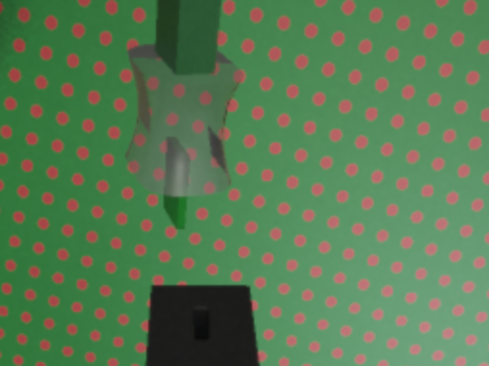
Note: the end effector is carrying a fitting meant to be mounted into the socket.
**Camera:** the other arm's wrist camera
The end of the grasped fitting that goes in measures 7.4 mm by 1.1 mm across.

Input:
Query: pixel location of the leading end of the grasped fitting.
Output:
(173, 218)
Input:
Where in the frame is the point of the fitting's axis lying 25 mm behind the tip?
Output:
(186, 20)
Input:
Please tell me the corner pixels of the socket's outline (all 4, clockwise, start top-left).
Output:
(193, 307), (208, 307), (209, 338), (194, 338)
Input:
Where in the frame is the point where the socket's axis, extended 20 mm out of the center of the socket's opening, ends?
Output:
(205, 192)
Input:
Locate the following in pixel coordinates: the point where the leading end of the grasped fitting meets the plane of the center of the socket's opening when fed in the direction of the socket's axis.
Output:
(173, 305)
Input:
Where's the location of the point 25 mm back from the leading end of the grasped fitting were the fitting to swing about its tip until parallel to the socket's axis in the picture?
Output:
(174, 19)
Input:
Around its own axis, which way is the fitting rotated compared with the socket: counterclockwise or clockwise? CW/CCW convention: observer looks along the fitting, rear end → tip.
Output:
Counterclockwise
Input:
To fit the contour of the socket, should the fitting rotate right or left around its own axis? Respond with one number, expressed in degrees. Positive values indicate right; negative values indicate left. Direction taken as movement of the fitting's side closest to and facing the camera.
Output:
-16.1
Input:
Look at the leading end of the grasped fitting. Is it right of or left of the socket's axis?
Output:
Left
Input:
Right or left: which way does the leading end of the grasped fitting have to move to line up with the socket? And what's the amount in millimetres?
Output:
Right, 4.2 mm
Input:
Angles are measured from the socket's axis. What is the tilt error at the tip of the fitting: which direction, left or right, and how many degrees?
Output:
Left, 3.4°
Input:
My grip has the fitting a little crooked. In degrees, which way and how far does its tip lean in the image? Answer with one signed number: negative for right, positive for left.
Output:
3.4°
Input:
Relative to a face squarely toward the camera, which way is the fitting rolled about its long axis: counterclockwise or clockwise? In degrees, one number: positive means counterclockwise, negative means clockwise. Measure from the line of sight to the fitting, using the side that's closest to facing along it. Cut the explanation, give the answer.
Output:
+17.0
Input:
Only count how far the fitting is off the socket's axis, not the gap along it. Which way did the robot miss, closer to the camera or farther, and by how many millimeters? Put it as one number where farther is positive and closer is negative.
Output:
+4.7 mm
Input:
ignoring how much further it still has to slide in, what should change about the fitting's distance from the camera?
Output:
make it closer
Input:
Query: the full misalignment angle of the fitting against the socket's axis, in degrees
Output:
3.4 degrees
